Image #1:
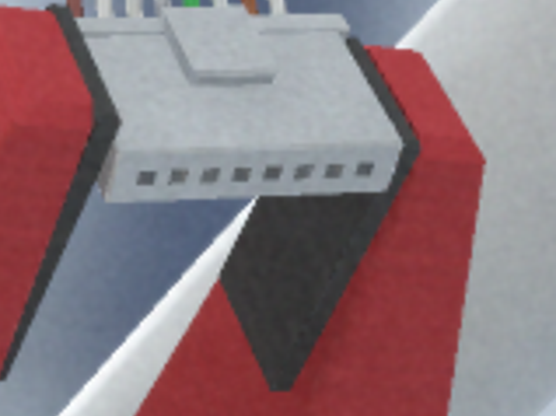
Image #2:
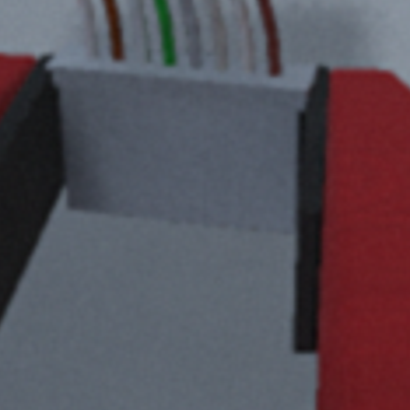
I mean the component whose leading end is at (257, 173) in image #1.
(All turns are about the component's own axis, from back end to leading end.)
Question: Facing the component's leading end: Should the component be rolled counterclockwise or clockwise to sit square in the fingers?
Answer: clockwise
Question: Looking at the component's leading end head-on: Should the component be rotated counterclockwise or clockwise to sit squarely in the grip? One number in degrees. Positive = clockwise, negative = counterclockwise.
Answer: +8.4
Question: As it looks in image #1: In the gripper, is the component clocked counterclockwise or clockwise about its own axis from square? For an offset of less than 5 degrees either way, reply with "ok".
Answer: counterclockwise
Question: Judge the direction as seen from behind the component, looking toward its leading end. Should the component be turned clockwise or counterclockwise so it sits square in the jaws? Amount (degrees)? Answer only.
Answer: counterclockwise, 8.4 degrees
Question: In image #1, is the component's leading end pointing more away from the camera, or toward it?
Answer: toward
